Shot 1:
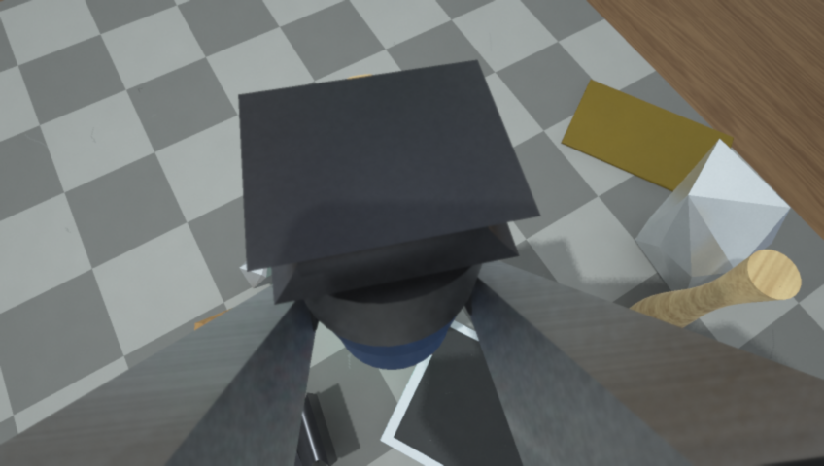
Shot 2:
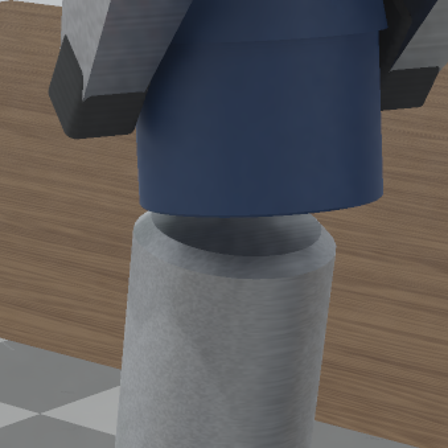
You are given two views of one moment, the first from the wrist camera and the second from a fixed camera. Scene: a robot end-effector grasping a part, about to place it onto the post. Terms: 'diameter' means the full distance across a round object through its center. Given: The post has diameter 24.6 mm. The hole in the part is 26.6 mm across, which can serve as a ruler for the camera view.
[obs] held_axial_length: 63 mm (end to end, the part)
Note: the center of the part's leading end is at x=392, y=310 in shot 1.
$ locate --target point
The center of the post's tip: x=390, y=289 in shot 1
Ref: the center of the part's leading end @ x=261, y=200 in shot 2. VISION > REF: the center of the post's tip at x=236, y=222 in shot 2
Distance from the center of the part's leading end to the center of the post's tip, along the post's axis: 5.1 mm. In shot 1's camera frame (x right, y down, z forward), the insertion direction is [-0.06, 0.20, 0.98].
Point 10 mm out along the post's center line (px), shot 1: x=390, y=286
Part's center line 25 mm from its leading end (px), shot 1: x=389, y=271
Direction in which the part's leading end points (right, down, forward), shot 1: [-0.01, 0.46, 0.89]
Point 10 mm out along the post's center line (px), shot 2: x=244, y=144
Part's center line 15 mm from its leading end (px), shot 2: x=256, y=72
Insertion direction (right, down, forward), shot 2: [-0.08, 0.90, 0.42]
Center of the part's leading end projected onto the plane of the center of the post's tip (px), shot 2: x=256, y=239
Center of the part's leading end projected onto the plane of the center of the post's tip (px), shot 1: x=392, y=311
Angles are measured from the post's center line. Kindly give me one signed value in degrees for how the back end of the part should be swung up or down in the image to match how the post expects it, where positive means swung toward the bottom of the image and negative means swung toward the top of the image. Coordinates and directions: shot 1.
+16°
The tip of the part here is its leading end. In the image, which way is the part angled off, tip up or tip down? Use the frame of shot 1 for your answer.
Tip down
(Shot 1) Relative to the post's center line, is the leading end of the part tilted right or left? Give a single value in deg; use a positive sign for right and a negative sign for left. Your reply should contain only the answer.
+3
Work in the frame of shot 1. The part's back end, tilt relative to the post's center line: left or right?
Left
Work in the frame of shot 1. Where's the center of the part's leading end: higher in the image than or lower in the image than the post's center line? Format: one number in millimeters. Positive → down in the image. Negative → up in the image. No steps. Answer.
+5.5
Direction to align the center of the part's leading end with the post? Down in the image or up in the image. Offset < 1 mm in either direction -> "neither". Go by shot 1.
Up
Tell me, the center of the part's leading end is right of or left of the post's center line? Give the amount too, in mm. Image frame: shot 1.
0.6 mm right
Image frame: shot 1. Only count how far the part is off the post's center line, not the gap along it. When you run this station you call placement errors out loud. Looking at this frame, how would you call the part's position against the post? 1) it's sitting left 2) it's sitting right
2
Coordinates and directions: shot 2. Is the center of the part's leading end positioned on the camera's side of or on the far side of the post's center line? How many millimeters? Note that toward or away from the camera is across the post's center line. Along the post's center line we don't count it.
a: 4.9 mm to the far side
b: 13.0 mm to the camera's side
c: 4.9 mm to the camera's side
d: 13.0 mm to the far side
c
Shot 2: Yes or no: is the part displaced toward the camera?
Yes
